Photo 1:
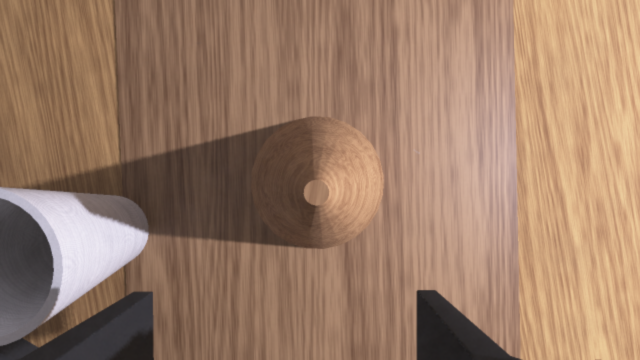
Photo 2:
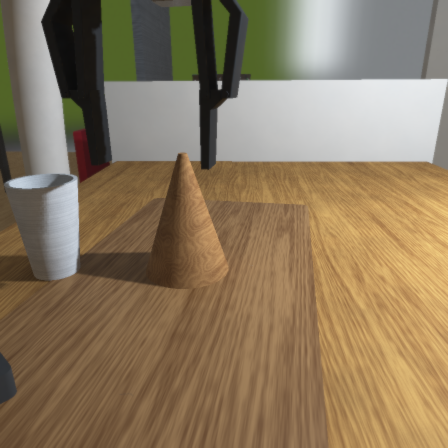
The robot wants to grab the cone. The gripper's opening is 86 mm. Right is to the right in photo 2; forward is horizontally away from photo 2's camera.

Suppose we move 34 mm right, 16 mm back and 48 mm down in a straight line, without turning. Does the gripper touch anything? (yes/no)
no
